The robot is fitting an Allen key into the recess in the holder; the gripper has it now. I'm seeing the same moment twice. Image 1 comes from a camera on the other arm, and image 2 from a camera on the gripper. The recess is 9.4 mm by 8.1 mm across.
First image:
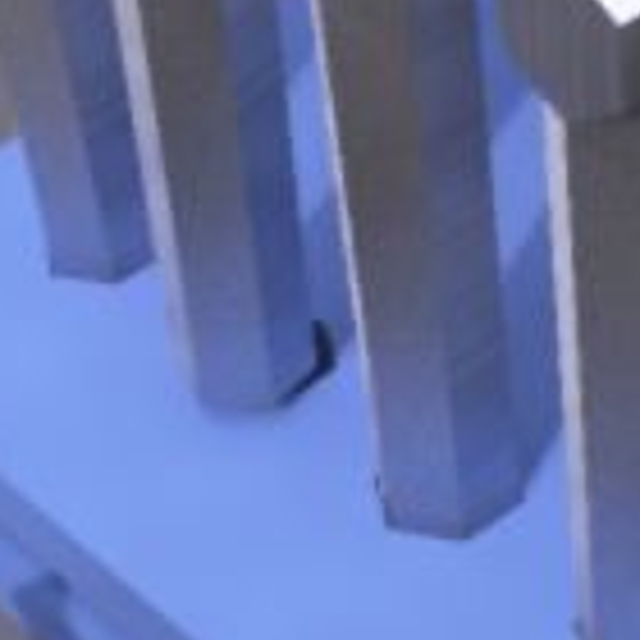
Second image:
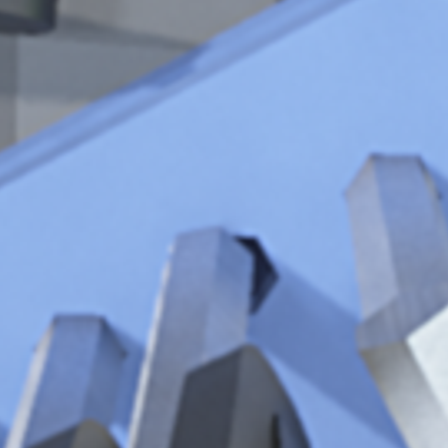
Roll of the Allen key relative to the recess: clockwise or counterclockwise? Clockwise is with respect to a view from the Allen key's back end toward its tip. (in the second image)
Counterclockwise
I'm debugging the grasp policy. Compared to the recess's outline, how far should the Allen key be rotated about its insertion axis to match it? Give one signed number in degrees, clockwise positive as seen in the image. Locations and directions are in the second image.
14.8°
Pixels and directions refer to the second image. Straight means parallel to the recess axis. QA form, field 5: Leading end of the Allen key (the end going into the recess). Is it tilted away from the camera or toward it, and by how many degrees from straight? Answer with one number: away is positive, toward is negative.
-2.1°
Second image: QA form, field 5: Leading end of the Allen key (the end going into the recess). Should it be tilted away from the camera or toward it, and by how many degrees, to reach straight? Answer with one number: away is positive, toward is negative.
2.1°
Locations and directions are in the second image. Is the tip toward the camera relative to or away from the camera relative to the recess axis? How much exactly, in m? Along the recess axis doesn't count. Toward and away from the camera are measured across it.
Toward, 0.001 m
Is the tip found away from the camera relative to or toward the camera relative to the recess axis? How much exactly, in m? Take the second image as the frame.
Toward, 0.001 m
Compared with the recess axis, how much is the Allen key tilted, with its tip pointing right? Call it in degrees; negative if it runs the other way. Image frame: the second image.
1.5
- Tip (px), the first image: (245, 371)
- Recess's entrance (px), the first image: (267, 357)
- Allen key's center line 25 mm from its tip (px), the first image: (198, 28)
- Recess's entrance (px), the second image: (232, 275)
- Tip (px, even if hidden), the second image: (208, 264)
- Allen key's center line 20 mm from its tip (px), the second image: (195, 351)
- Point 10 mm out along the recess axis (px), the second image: (231, 313)
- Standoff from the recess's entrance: 0.001 m
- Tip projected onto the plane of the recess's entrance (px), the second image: (208, 259)
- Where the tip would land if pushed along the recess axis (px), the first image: (248, 386)
